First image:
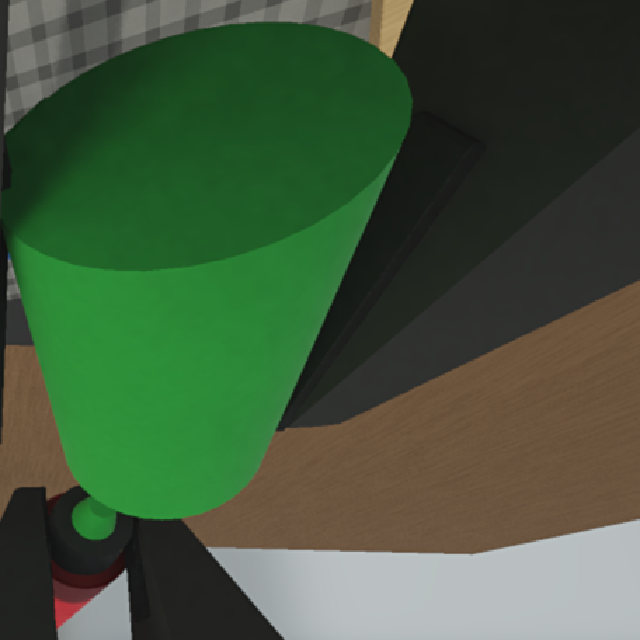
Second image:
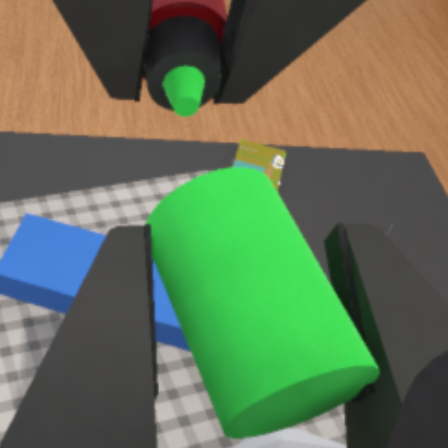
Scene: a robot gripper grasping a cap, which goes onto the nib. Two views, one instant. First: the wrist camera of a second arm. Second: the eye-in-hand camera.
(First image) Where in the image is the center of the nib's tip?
(103, 504)

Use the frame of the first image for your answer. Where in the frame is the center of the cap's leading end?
(158, 433)

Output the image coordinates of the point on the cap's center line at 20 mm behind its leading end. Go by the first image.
(166, 288)

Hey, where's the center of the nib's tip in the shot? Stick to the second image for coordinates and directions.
(186, 106)

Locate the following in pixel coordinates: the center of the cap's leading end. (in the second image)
(207, 212)

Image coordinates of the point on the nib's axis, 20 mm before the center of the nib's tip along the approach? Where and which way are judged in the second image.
(195, 190)

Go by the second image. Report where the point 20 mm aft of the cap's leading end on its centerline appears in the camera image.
(264, 329)

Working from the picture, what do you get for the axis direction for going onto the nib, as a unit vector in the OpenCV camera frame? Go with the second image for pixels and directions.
[0.01, -0.79, 0.61]

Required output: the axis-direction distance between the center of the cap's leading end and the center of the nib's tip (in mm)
26.5

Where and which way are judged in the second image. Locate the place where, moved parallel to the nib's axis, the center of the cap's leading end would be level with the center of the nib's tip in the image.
(193, 97)

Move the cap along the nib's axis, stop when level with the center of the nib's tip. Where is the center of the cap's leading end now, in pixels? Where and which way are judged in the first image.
(99, 518)

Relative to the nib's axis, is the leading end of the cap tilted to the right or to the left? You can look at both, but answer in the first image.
Right

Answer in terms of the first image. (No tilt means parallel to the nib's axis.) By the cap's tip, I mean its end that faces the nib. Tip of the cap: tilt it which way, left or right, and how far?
17° to the left

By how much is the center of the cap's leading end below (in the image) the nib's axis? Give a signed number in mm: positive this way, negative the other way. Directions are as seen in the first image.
2.3

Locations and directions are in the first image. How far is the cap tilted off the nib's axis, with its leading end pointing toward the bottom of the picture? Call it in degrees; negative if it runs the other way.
3

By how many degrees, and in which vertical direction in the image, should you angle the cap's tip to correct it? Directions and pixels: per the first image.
3° up

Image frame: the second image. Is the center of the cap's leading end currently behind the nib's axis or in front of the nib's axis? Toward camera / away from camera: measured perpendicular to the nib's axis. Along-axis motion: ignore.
In front

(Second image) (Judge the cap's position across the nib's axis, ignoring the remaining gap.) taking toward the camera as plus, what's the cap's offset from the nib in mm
+2.0 mm
